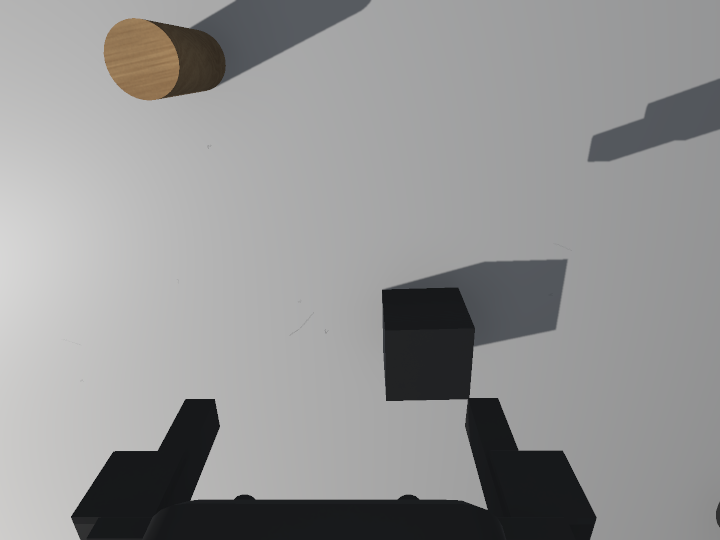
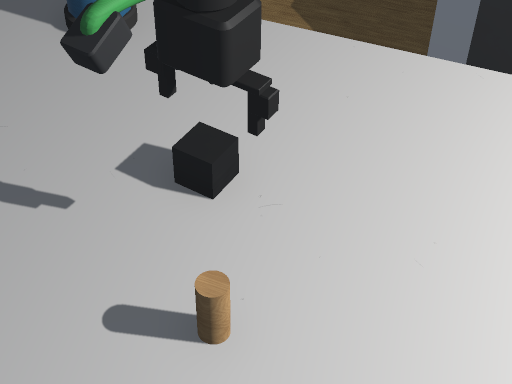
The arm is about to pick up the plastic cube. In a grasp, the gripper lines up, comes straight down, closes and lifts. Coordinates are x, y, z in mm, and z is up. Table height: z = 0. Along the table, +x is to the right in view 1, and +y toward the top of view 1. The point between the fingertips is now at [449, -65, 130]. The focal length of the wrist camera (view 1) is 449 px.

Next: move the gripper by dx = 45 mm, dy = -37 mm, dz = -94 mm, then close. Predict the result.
It's held firmly, and lifts cleanly.

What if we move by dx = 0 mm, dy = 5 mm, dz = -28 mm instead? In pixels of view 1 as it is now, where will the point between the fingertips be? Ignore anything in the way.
[344, 348]

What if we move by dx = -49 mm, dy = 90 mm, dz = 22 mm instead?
[82, 135]

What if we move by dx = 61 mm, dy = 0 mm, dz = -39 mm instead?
[496, 344]
